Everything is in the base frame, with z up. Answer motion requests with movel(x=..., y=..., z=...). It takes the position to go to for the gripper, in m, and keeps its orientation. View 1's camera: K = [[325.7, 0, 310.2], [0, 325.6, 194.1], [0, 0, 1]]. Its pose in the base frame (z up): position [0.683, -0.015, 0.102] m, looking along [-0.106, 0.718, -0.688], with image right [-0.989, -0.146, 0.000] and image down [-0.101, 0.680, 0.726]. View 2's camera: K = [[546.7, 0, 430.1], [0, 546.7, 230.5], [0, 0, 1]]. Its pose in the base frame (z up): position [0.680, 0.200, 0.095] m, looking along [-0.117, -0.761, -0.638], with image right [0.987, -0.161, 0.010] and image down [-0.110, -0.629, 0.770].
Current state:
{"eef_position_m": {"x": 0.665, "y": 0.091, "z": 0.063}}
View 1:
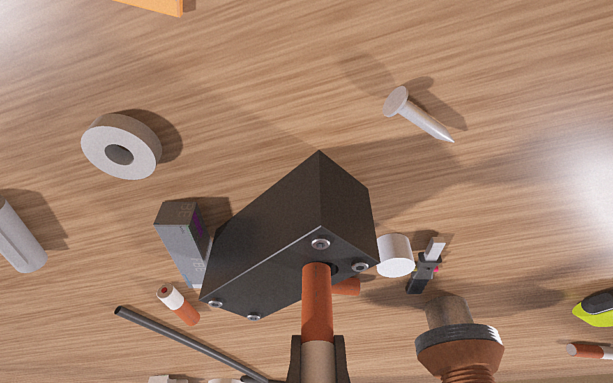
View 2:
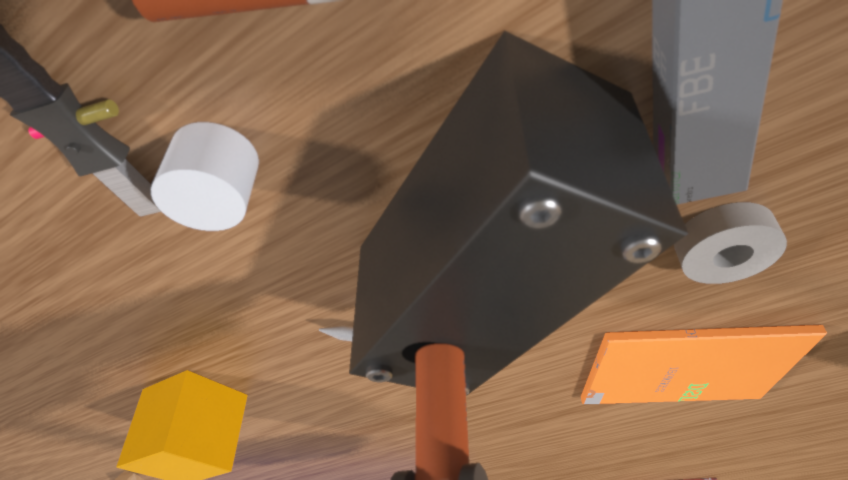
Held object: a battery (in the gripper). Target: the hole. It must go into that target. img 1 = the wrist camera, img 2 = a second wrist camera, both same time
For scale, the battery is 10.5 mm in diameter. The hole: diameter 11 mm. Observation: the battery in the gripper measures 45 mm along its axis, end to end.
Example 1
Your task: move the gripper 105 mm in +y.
movel(x=0.665, y=0.196, z=0.063)

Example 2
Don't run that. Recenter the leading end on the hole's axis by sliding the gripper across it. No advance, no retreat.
movel(x=0.662, y=0.091, z=0.063)
